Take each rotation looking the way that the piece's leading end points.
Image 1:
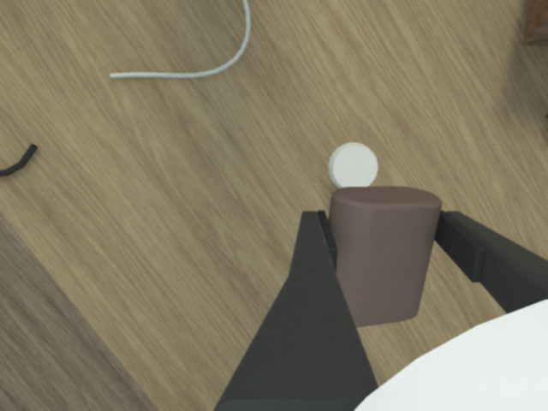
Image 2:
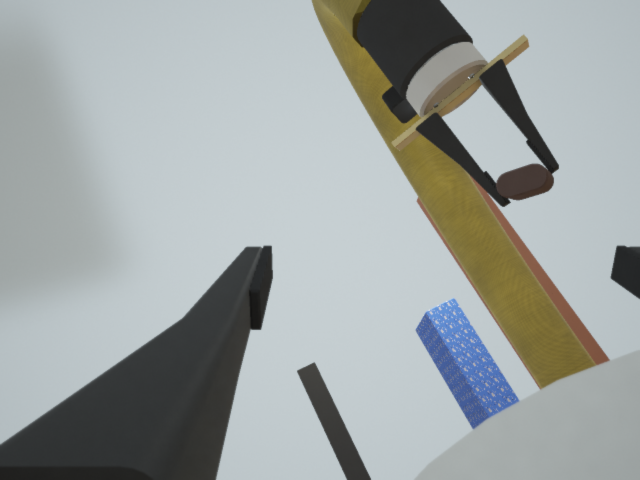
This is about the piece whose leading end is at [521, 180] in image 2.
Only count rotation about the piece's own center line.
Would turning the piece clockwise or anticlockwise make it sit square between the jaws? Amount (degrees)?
20 degrees clockwise

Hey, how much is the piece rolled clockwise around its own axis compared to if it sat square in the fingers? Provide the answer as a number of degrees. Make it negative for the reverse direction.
-20
